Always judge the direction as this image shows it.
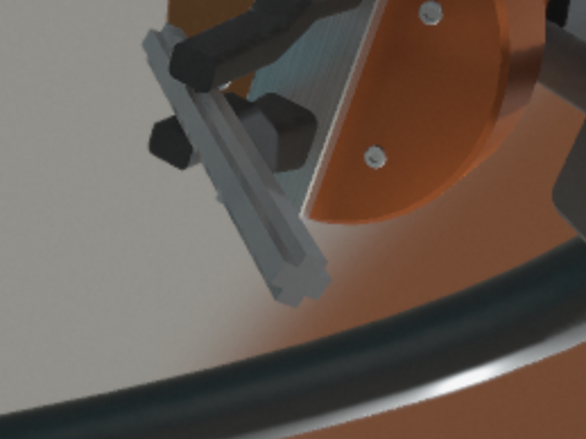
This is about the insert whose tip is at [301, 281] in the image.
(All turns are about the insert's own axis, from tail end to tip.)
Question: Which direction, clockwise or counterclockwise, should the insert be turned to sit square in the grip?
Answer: Counterclockwise

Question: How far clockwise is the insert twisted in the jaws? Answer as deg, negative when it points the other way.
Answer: +16
